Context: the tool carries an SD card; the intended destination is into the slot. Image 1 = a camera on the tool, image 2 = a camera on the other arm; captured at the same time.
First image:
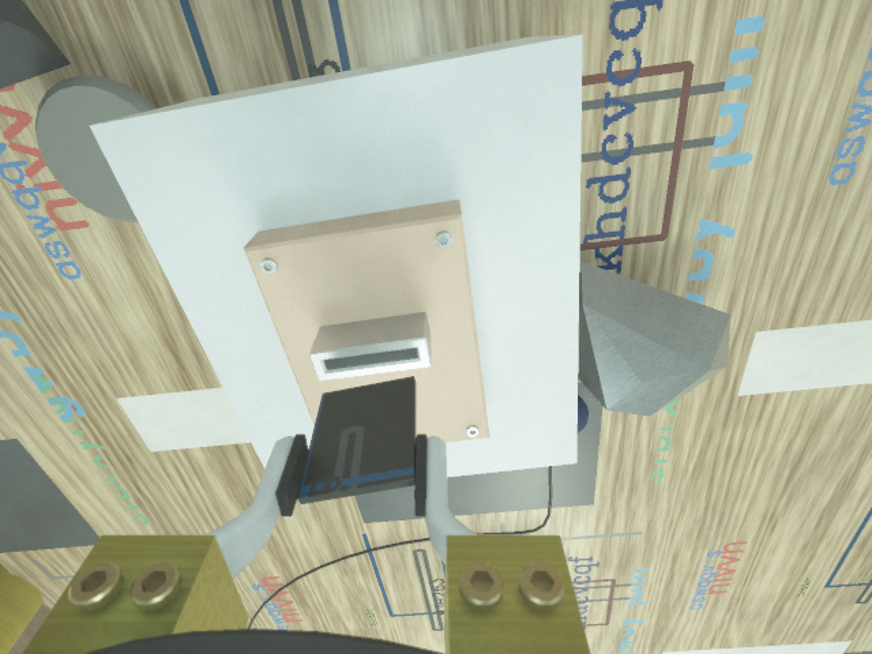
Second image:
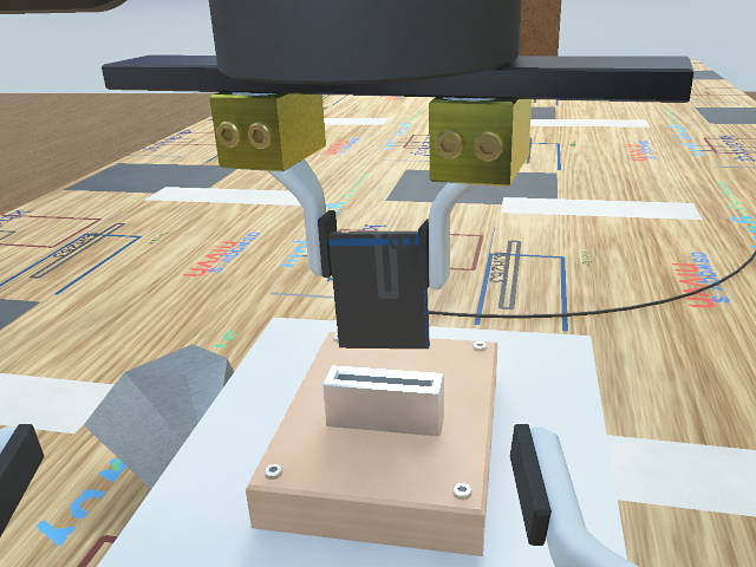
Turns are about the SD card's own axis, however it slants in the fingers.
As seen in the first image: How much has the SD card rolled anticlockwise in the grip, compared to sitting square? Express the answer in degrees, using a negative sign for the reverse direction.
12
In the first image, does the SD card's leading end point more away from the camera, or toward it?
Away
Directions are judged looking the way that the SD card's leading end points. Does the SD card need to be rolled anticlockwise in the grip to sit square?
No
